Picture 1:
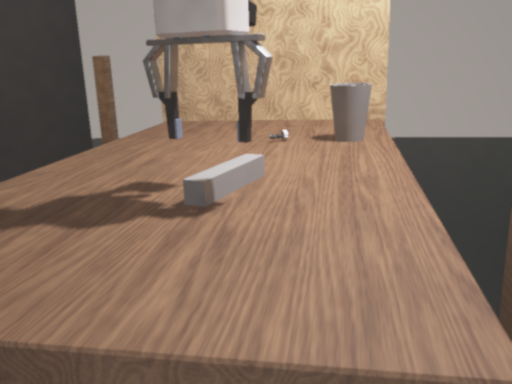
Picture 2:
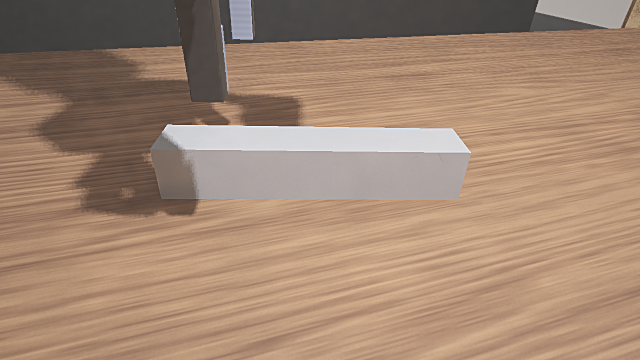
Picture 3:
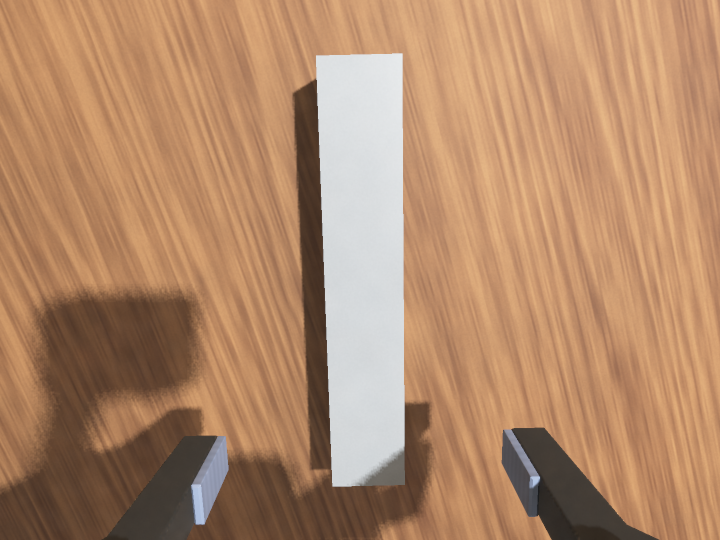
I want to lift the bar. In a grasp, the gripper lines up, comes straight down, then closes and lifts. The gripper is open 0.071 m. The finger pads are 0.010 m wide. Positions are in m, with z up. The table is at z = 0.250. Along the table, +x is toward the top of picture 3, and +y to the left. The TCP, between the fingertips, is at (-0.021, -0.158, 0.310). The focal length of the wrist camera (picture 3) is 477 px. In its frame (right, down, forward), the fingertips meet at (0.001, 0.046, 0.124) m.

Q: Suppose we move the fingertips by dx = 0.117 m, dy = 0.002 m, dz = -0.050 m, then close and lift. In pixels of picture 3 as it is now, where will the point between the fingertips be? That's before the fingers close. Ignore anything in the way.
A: (357, 20)

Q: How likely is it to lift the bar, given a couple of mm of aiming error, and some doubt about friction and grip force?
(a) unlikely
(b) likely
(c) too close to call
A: a
